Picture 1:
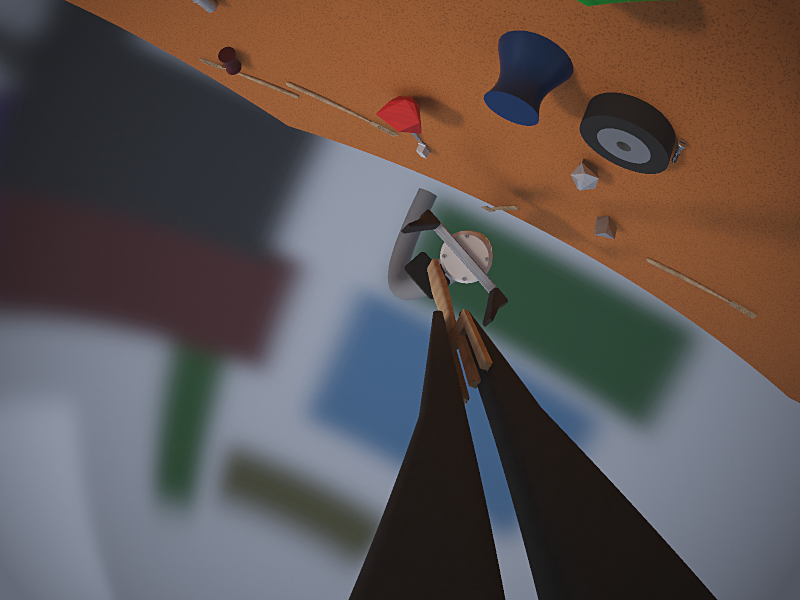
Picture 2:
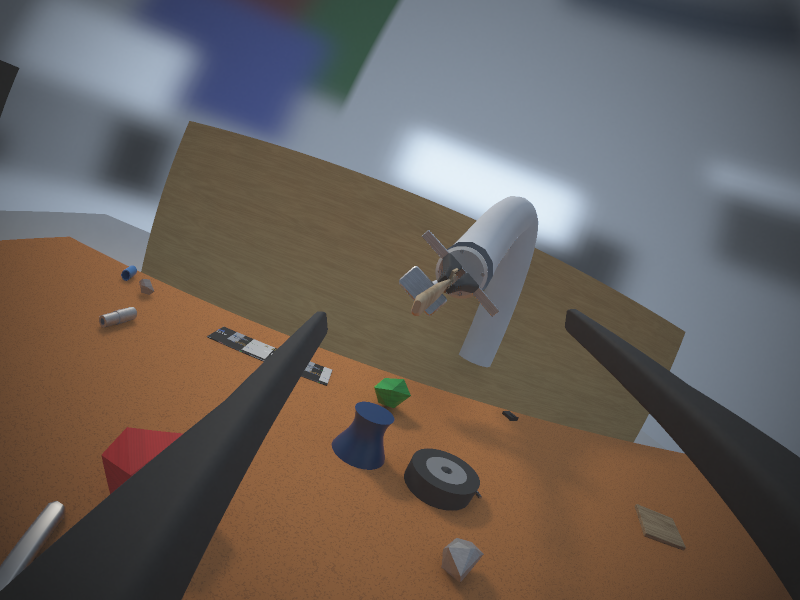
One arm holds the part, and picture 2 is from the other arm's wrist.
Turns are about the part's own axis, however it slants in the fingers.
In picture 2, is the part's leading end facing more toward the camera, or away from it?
toward
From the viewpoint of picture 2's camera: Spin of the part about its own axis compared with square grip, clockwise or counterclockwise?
counterclockwise
